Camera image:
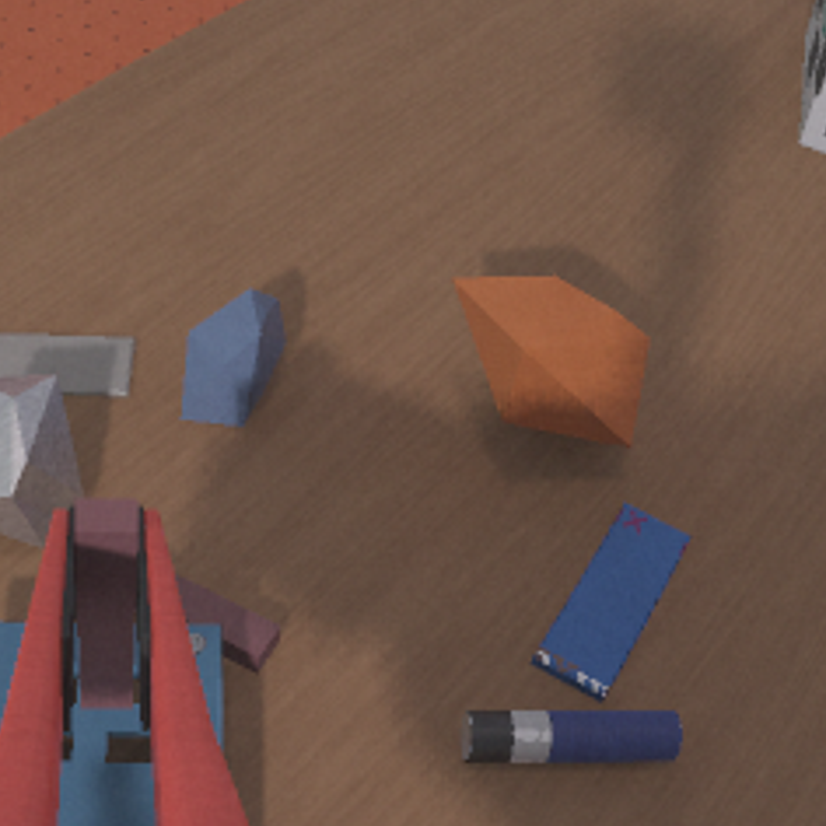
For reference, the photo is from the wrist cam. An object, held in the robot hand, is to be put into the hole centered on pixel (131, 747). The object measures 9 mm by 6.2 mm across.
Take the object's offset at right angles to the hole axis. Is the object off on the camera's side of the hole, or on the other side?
the other side
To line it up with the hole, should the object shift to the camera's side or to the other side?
the camera's side
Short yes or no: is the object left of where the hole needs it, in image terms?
Yes
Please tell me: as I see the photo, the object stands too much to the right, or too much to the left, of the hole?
Too much to the left
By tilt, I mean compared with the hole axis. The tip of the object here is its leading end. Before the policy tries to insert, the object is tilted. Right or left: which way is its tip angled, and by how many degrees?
Left, 2.9 degrees
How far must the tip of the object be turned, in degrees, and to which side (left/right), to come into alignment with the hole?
2.9 degrees, right
